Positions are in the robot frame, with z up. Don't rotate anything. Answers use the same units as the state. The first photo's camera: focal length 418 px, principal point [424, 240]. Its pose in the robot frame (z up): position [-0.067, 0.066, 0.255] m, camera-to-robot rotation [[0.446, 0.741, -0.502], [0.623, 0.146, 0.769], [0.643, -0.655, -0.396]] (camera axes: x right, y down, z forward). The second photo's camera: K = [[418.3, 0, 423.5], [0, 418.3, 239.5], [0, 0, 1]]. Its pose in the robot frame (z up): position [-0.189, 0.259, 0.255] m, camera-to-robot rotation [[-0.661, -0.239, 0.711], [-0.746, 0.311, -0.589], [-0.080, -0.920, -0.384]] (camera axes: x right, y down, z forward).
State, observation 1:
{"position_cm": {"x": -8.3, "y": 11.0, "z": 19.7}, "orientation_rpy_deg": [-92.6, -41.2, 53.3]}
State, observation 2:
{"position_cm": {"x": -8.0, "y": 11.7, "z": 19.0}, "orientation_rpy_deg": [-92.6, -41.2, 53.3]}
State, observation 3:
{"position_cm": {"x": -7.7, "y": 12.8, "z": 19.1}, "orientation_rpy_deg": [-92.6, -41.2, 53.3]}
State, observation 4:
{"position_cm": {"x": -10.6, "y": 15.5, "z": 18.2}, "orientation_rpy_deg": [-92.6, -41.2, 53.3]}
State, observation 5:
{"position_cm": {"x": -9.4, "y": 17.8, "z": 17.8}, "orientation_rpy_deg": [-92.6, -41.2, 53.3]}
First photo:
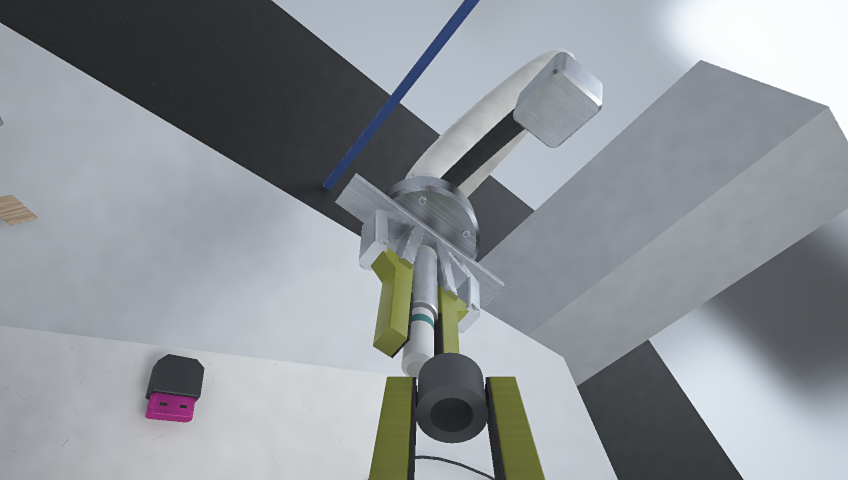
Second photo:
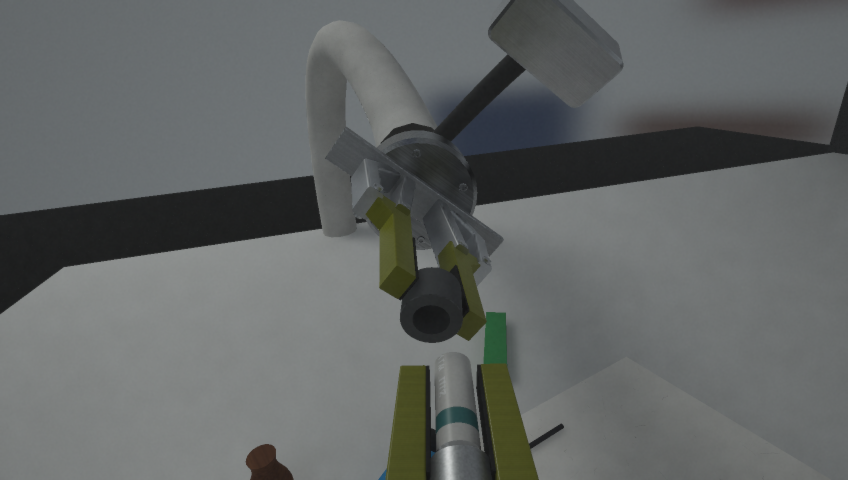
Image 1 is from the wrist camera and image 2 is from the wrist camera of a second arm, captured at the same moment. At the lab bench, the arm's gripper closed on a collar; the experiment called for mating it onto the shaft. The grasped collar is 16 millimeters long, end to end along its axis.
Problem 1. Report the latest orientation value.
[-92.6, -41.2, 53.3]
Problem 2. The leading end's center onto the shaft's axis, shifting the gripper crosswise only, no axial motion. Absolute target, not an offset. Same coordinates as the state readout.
{"x": -9.7, "y": 17.3, "z": 16.8}
